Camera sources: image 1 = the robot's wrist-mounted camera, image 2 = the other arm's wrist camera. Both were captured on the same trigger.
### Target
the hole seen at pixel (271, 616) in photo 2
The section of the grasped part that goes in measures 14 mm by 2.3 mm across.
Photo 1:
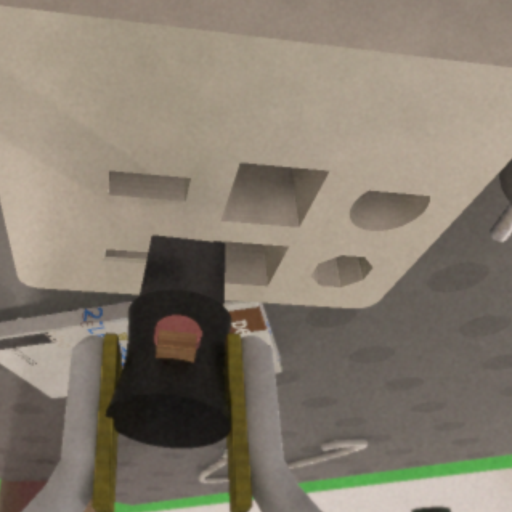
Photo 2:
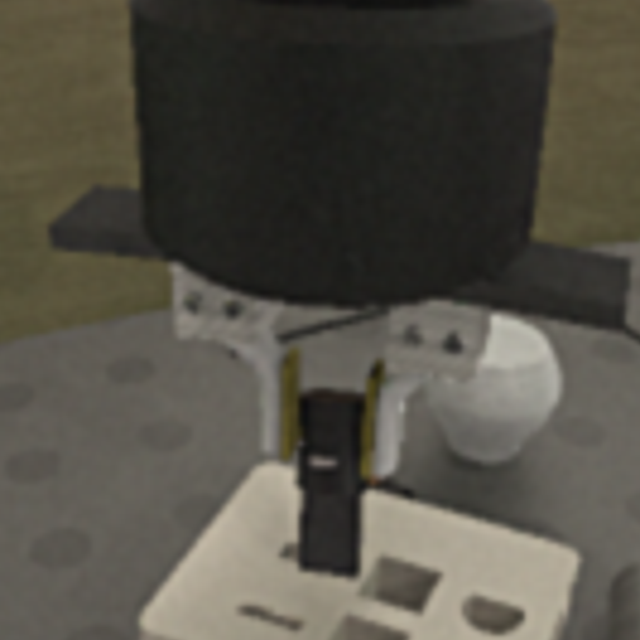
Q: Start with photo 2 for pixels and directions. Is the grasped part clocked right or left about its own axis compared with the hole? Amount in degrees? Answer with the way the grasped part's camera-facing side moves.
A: Right, 4°
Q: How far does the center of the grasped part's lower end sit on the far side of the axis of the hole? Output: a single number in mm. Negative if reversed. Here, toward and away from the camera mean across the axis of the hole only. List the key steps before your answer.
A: Photo 2: tip at [329, 573], hole at [271, 616]
Photo 1: tip at [188, 243], hole at [139, 257]
Let g be the gap along the axis, d the offset away from photo 2's camera, and s the offset to the right in photo 2
s ≈ 12.8 mm
In photo 2 it looks 9.5 mm out along the axis: 0.72 g + 0.69 d - 0.02 s = 9.5
In photo 1 it looks -3.0 mm out along the axis: 0.82 g - 0.53 d - 0.19 s = -3.0
Solving: g = 5.0 mm, d = 8.9 mm
Final answer: 8.9
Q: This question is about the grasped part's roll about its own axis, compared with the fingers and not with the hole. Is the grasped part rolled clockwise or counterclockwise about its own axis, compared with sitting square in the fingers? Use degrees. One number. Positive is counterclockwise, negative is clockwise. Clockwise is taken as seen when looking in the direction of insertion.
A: -4
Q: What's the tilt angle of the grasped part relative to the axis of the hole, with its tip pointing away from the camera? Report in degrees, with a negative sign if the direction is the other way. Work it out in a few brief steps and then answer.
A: If it were straight, the grasped part would be seen about 49° from end-on
It's seen about 67° from end-on
Its back end leans 67 - 49 = 18° away from the camera, so its tip points towards the camera
Final answer: -18
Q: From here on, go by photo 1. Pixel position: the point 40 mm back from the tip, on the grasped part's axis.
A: [168, 418]
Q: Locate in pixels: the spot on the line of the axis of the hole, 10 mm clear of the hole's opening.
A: [138, 297]
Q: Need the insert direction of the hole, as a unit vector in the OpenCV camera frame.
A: [0.00, -0.87, 0.49]
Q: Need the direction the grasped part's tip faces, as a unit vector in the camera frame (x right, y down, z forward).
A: [0.09, -0.67, 0.73]
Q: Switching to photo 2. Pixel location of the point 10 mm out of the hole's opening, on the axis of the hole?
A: [271, 582]
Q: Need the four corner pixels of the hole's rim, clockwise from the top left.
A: [244, 602], [304, 621], [298, 630], [239, 611]
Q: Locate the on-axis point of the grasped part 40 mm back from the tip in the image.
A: [334, 399]
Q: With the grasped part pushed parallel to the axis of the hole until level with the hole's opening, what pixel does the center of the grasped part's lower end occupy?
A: [328, 590]
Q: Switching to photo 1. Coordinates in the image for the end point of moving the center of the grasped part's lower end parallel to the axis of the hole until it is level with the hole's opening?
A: [187, 222]
